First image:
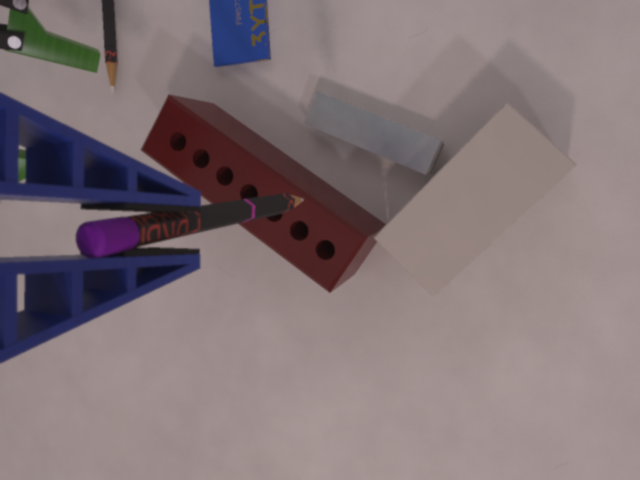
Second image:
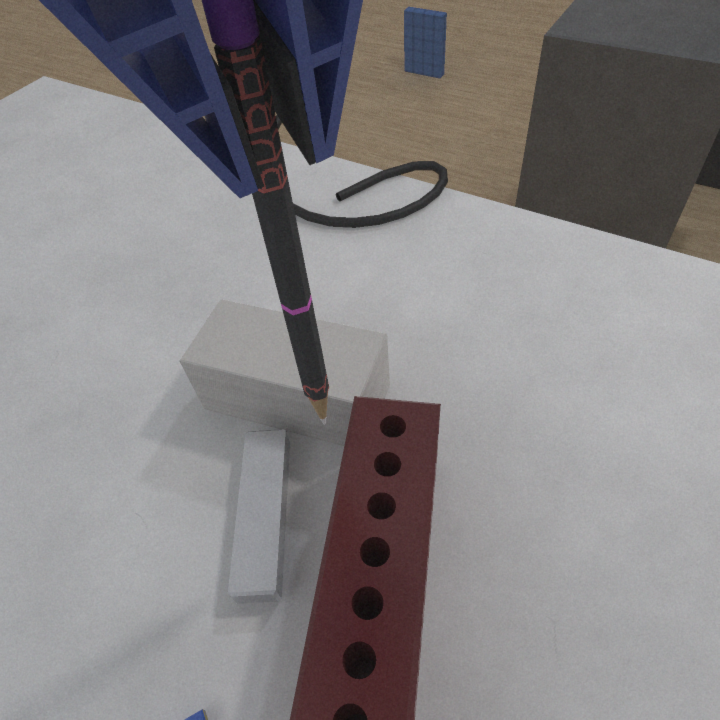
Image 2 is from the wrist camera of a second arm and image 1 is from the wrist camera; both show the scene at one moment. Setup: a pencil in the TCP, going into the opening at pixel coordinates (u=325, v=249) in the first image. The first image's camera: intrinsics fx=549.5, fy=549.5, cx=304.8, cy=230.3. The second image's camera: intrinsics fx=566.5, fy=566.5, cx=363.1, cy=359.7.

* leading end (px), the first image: (302, 199)
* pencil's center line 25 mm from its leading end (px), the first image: (281, 203)
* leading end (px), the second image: (324, 423)
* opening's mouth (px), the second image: (392, 426)
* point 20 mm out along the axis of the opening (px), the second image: (391, 396)
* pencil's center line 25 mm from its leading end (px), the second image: (314, 379)
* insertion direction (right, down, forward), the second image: [0.07, 0.62, 0.78]
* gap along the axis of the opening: 24.6 mm
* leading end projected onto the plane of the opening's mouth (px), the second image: (332, 459)
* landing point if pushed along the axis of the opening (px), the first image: (320, 196)
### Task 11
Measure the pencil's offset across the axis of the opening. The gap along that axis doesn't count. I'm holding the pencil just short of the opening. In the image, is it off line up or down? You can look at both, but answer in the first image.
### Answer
up
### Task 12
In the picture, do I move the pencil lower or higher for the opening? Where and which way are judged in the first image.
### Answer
Move it lower in the picture.
